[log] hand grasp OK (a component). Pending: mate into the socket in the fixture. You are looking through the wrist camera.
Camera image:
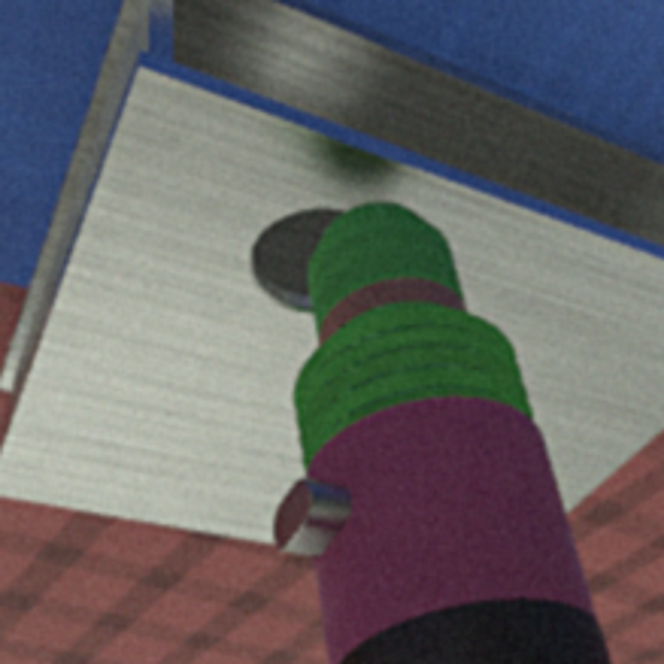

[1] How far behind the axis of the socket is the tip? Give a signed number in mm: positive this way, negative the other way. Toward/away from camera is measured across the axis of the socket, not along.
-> -11
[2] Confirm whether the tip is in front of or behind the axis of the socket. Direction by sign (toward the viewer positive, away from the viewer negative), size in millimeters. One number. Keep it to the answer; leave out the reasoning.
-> 11
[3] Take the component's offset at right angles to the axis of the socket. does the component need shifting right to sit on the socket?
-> no
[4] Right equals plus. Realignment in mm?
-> -7 mm
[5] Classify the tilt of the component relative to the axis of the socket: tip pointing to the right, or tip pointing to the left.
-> left
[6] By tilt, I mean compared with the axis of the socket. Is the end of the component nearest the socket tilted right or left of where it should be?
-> left
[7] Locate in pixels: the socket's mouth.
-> x=320, y=263
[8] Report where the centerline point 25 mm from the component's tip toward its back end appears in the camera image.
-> x=407, y=395
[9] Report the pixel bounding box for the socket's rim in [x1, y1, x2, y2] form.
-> [251, 210, 387, 311]
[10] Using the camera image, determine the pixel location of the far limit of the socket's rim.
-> x=326, y=311
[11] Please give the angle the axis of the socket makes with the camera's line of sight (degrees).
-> 45
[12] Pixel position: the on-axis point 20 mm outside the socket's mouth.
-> x=330, y=374
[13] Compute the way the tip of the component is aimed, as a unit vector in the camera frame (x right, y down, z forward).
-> [-0.16, -0.85, 0.50]
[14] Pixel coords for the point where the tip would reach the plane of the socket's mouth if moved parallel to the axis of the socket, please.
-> x=368, y=198
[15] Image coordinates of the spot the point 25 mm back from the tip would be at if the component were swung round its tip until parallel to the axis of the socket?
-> x=394, y=397
